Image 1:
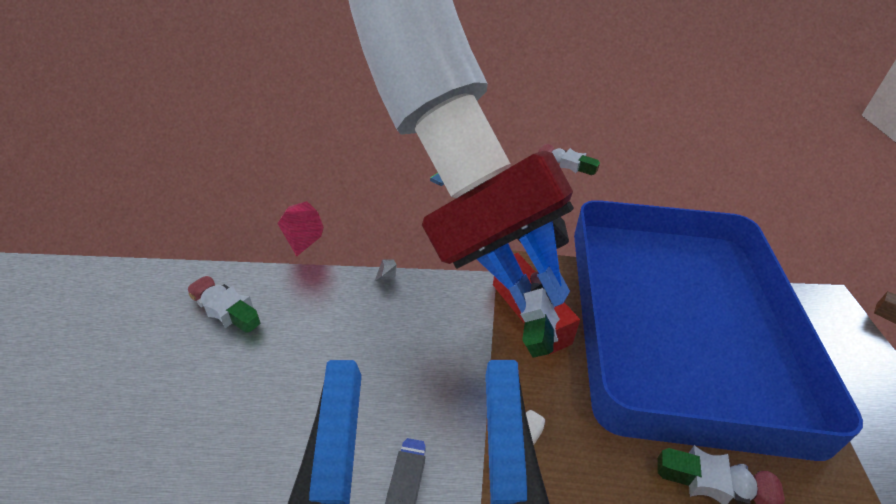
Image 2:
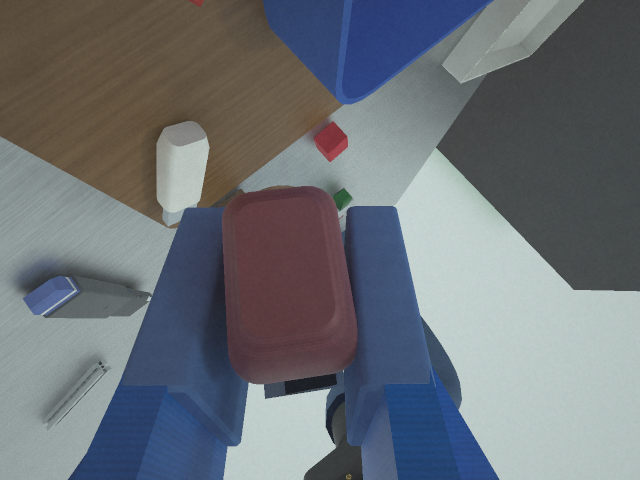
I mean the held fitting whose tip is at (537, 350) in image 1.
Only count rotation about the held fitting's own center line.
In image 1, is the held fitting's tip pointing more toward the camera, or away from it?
Toward
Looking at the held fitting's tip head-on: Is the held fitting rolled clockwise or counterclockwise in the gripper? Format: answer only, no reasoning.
Clockwise
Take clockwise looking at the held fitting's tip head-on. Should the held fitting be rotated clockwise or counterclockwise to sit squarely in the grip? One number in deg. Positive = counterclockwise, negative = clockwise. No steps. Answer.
8
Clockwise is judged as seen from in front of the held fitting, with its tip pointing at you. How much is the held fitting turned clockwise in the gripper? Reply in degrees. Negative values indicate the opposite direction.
8
